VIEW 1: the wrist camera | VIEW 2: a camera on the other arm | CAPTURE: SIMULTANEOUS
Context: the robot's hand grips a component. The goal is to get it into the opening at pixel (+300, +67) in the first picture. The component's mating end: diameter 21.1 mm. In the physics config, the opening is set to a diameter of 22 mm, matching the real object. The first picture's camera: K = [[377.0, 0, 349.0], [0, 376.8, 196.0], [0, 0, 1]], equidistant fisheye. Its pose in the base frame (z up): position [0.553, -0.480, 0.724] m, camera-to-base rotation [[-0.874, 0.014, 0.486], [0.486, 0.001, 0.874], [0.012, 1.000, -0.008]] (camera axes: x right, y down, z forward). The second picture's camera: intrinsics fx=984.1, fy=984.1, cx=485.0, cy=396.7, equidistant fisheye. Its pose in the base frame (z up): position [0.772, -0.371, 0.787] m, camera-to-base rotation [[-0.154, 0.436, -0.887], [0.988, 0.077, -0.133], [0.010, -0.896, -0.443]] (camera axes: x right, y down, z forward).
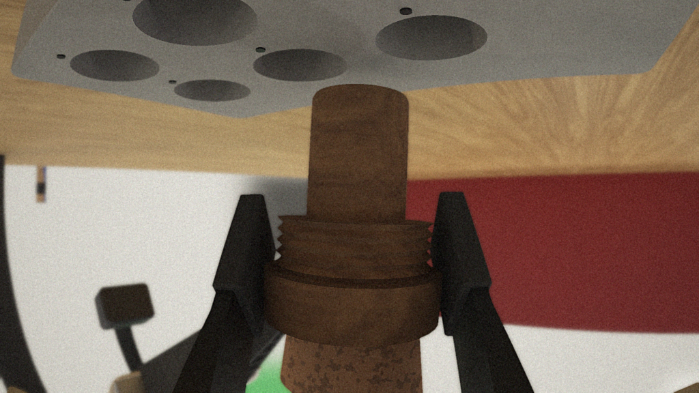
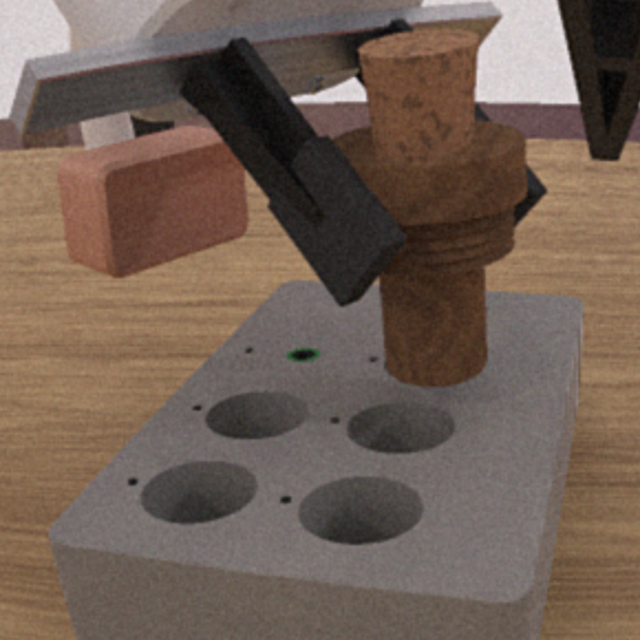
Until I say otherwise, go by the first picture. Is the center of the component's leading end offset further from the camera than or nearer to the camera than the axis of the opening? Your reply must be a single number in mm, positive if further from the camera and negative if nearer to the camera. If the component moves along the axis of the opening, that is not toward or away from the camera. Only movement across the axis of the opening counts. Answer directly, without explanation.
-2.7
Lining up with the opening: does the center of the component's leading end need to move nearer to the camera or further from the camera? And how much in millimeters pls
2.7 mm further
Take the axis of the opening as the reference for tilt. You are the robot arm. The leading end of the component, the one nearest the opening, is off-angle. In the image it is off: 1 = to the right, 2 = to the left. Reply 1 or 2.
1
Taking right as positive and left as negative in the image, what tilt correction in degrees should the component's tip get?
-3°
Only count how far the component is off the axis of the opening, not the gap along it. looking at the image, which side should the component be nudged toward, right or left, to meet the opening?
left
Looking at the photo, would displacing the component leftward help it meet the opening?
Yes
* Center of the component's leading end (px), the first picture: (360,97)
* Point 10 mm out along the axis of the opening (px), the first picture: (300,108)
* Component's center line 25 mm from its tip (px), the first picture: (356,212)
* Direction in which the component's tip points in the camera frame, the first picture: [0.04, -1.00, 0.01]
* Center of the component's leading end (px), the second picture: (436,364)
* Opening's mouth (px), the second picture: (401,426)
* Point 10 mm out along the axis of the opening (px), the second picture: (399,381)
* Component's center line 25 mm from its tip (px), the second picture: (430,251)
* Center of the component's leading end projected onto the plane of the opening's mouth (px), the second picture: (437,400)
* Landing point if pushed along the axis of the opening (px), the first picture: (360,62)
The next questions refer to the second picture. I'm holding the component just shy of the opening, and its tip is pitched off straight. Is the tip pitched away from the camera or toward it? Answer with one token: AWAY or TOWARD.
AWAY
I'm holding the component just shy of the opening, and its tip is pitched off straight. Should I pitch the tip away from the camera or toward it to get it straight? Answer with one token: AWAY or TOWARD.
TOWARD
